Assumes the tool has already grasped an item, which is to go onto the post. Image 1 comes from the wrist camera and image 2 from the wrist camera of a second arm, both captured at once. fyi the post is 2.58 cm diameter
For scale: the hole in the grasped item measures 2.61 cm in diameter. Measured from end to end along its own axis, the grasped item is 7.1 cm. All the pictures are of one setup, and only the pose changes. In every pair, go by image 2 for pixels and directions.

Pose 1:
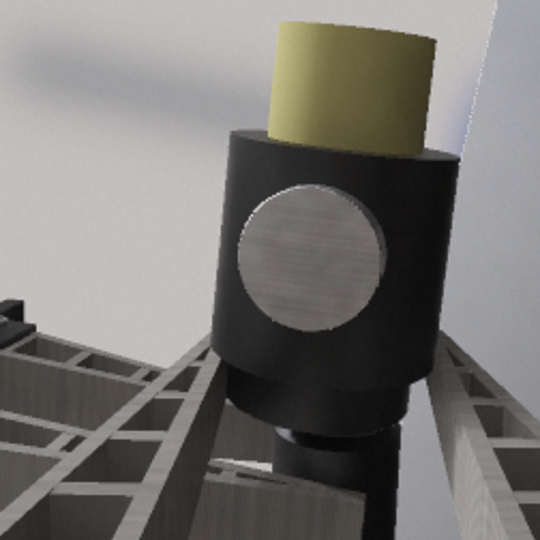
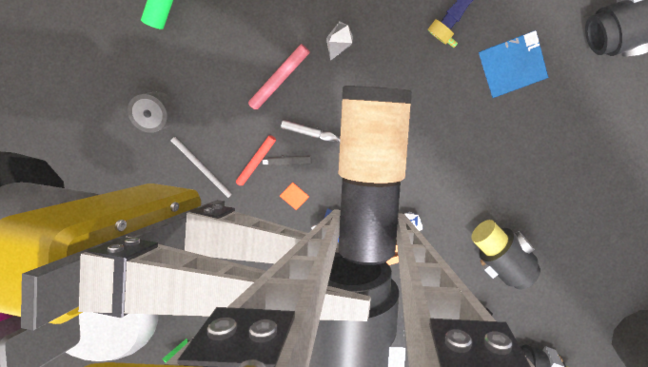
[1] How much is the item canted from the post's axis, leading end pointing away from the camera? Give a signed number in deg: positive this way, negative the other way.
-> -4

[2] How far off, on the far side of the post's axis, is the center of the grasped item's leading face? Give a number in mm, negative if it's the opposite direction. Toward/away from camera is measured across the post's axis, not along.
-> -3

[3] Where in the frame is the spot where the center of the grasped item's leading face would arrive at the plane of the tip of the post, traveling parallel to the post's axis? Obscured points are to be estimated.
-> (352,256)

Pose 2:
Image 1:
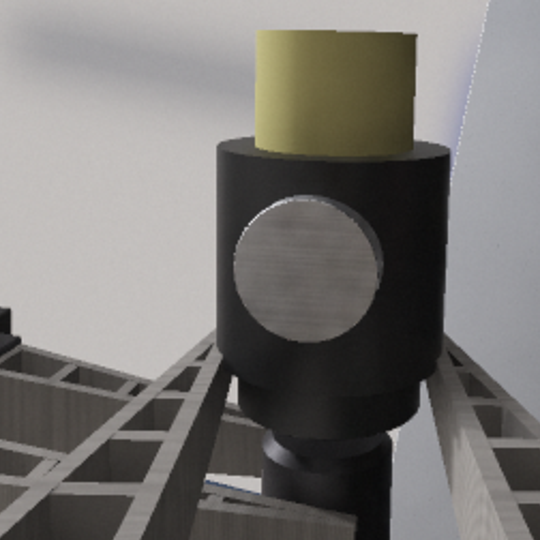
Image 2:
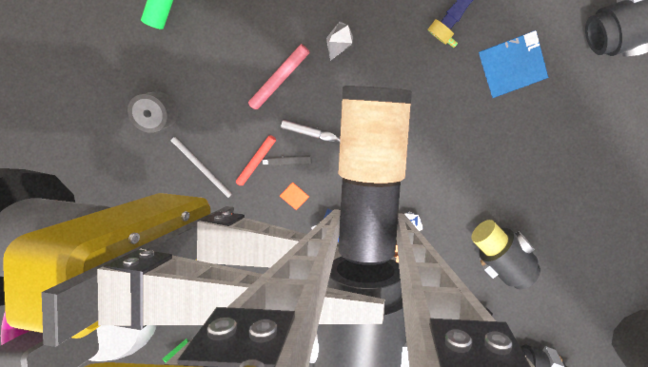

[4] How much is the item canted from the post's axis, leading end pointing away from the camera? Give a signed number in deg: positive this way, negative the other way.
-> 0

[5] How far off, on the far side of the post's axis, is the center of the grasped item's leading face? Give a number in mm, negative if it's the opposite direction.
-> 0

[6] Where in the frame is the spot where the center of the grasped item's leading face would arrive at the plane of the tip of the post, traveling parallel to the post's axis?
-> (366,254)

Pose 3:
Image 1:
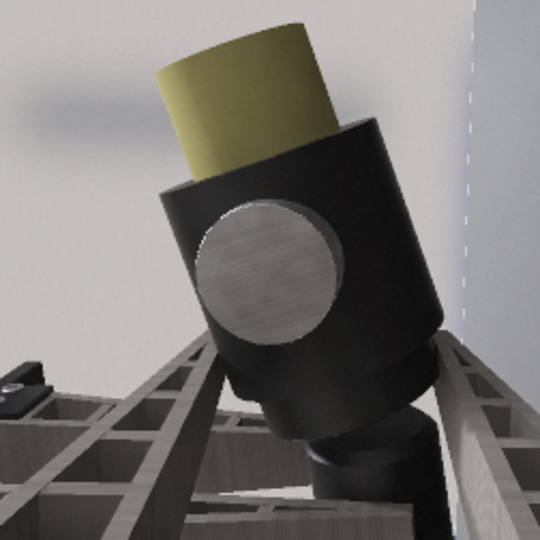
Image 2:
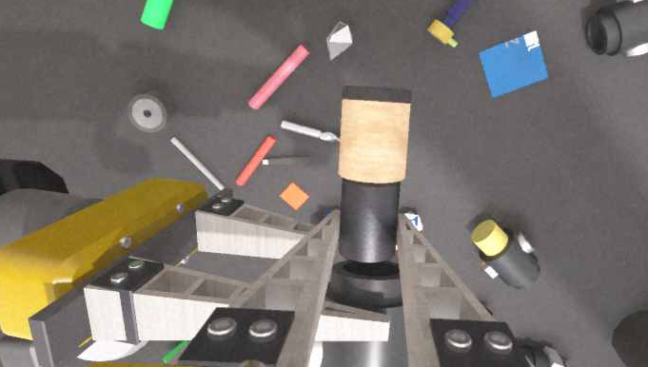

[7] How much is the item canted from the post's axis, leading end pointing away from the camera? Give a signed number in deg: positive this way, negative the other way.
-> 11

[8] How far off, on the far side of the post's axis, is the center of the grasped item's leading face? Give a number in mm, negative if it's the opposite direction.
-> -3

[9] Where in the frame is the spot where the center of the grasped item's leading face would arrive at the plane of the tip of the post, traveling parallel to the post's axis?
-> (372,257)

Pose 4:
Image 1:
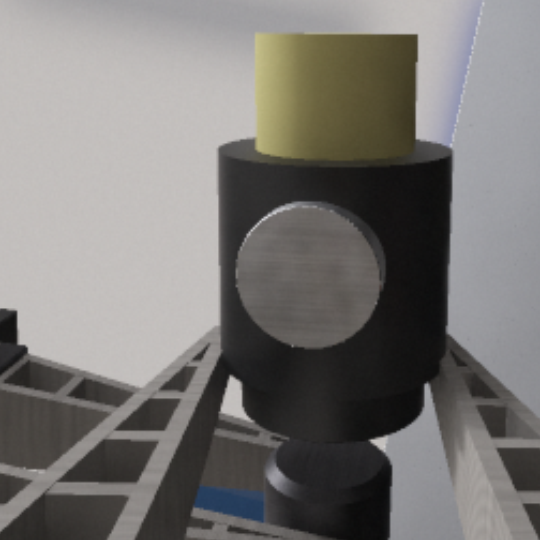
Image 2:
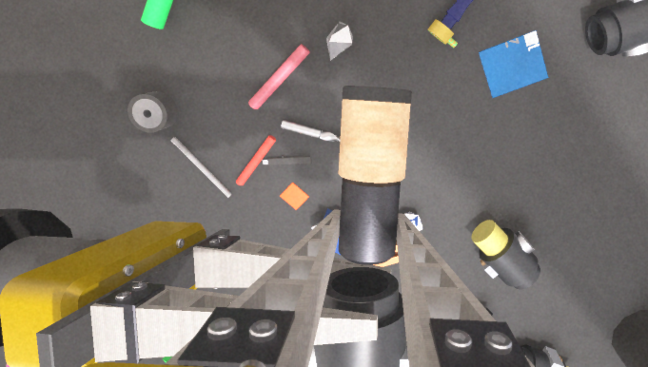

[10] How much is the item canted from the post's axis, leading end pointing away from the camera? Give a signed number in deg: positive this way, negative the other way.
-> 1

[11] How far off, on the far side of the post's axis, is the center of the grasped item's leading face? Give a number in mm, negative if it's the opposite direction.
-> 1

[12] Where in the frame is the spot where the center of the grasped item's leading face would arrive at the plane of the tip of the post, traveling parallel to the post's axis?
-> (361,253)
